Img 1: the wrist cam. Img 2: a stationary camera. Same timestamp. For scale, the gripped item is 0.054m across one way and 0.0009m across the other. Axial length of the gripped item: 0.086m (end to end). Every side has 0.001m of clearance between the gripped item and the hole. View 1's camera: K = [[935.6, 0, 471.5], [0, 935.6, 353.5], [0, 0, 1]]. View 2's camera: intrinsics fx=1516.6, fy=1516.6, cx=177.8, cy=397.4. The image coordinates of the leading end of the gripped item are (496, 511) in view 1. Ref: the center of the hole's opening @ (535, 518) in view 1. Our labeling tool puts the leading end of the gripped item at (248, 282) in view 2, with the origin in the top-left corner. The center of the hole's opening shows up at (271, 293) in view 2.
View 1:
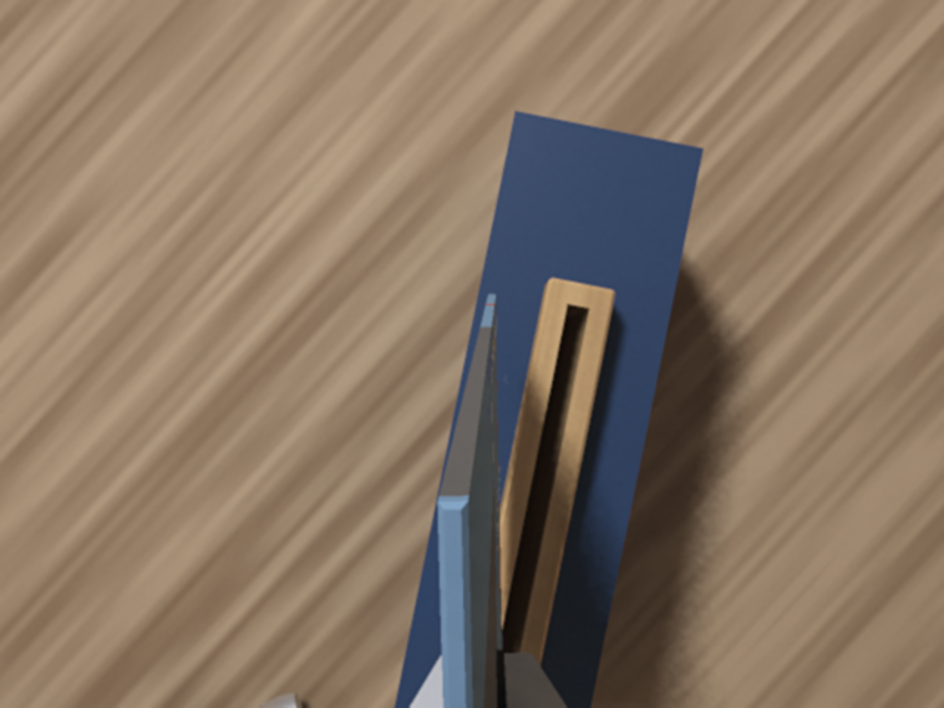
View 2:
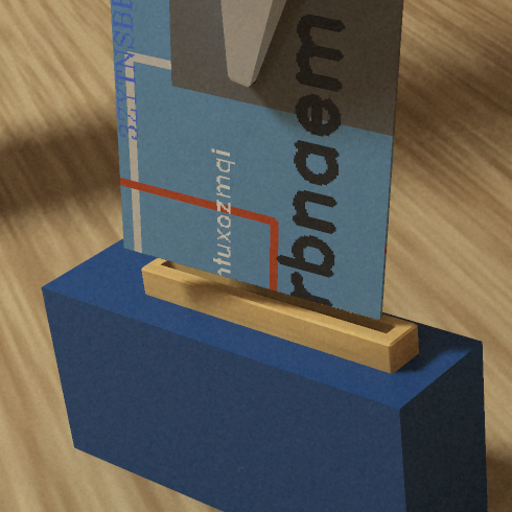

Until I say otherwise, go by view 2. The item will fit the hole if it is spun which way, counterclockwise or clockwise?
clockwise

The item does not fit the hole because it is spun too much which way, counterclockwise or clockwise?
counterclockwise

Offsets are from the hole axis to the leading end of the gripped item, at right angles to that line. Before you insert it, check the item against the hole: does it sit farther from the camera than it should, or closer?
Closer

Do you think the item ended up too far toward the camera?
Yes

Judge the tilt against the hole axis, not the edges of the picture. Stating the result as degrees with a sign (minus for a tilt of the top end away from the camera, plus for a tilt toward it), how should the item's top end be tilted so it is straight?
-5.4°

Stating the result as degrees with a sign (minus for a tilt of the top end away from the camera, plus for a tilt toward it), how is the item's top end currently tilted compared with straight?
+5.4°
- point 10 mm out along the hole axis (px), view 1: (540, 532)
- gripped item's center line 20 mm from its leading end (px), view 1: (494, 570)
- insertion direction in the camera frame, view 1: [0.01, 0.01, 1.00]
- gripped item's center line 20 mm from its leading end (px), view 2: (248, 189)
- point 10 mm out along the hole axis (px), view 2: (266, 247)
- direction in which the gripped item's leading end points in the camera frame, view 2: [0.03, 0.79, 0.61]
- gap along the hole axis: 5.0 mm
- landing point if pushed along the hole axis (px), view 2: (251, 305)
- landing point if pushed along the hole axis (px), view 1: (495, 505)

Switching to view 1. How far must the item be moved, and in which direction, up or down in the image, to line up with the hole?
1.6 mm down

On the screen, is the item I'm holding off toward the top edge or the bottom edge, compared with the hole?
top
